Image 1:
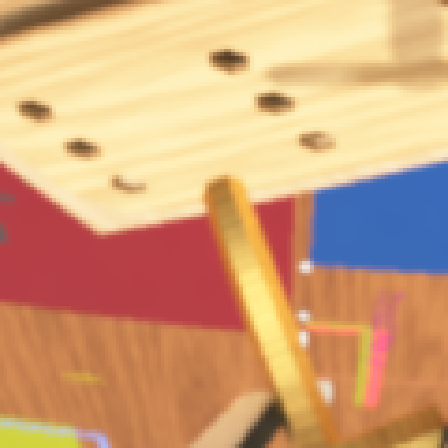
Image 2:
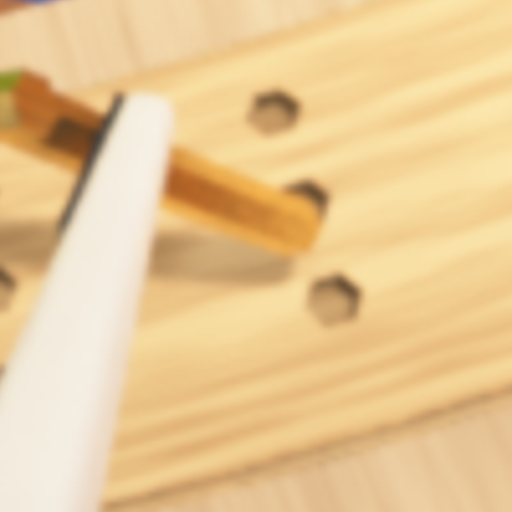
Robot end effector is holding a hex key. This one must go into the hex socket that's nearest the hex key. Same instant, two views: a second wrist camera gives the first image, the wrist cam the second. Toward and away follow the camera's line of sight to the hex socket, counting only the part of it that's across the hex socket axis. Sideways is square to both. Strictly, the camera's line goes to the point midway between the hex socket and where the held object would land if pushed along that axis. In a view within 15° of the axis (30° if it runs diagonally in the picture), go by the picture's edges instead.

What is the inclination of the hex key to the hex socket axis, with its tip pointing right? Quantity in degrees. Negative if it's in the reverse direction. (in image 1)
-19

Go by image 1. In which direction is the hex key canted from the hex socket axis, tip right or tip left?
left

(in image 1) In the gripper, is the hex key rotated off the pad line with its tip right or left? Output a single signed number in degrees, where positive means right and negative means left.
-27

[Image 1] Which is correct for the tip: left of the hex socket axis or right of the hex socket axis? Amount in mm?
right, 1 mm

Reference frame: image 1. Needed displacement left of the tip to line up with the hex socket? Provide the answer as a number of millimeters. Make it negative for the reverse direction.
1

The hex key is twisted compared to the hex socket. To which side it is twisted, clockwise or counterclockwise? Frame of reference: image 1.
Clockwise

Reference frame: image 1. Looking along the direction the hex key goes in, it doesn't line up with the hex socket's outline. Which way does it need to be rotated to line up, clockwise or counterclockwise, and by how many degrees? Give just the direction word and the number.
counterclockwise 17

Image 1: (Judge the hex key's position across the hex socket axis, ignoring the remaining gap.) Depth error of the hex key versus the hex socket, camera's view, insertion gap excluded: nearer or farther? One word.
farther

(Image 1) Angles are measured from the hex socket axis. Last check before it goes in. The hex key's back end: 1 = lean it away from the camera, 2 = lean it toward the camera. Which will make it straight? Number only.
1
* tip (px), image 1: [221, 186]
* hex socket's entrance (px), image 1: [229, 61]
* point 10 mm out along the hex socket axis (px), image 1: [223, 114]
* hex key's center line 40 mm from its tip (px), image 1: [301, 407]
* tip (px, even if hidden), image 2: [298, 229]
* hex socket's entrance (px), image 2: [332, 299]
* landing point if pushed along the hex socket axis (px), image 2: [335, 277]
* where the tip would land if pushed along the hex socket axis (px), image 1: [233, 71]

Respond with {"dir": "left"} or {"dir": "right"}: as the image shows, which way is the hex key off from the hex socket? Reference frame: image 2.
{"dir": "right"}

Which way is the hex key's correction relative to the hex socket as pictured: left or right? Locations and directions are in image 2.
Left
